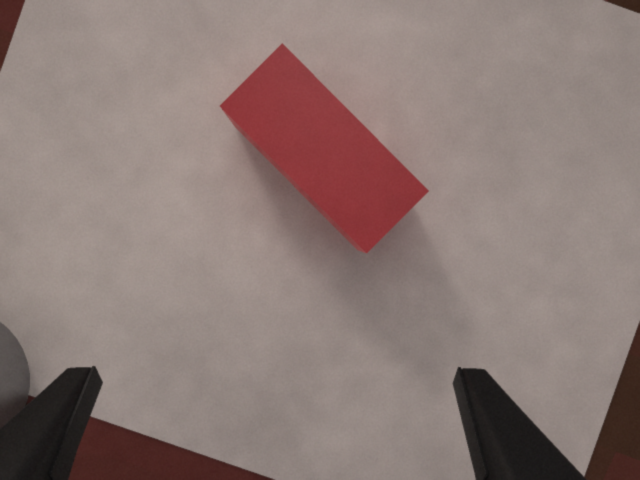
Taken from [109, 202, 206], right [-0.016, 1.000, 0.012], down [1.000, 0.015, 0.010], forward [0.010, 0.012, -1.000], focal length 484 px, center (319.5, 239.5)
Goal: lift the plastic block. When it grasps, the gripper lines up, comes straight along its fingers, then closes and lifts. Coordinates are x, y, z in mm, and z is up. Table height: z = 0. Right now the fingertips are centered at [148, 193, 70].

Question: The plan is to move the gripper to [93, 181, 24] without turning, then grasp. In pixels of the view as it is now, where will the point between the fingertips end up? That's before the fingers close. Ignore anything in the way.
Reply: [258, 191]

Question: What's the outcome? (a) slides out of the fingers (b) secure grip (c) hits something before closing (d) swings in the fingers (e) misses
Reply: c
